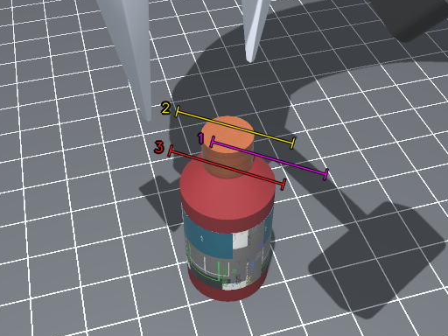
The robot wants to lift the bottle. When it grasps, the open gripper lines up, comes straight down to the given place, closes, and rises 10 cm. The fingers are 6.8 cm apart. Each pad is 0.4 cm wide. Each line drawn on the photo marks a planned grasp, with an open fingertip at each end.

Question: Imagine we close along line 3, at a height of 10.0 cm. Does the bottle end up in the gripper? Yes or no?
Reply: Yes
